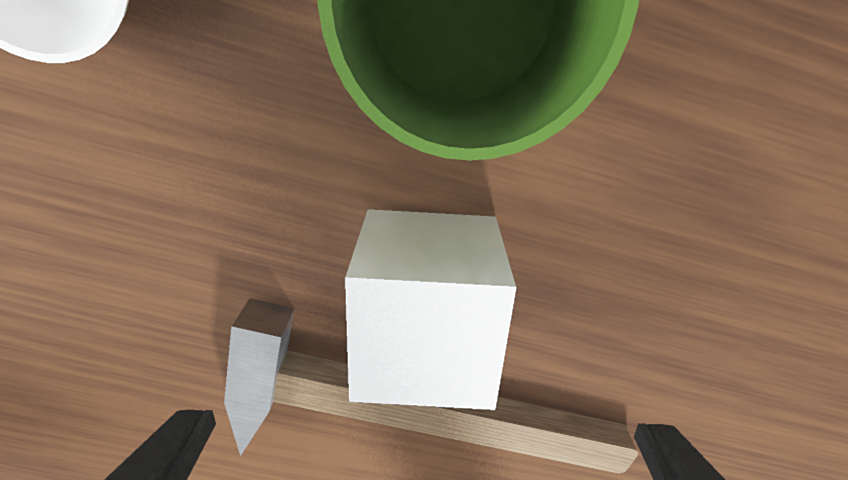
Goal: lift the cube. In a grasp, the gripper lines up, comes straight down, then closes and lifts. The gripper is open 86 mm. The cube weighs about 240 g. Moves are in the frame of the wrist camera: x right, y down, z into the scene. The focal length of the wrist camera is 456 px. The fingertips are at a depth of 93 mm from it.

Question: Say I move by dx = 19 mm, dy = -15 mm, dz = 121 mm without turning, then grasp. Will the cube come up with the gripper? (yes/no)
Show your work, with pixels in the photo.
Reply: Open fingertips: (373, 284) and (556, 289)
Their height above the table: 28 mm
Way in: a finger hits the cube at (362, 337).
Answer: no
